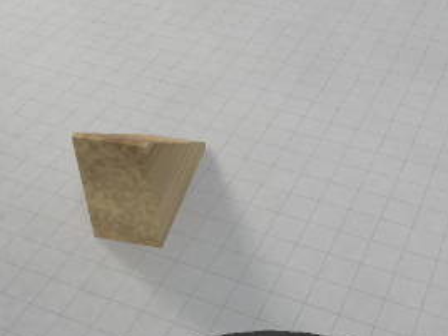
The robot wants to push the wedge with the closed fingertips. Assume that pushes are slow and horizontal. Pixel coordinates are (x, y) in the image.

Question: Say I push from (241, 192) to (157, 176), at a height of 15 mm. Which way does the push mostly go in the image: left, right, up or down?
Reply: left

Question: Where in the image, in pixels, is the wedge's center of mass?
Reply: (141, 172)

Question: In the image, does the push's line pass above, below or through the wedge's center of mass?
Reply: Through it

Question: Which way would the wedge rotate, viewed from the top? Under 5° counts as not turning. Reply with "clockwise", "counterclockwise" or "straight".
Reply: straight
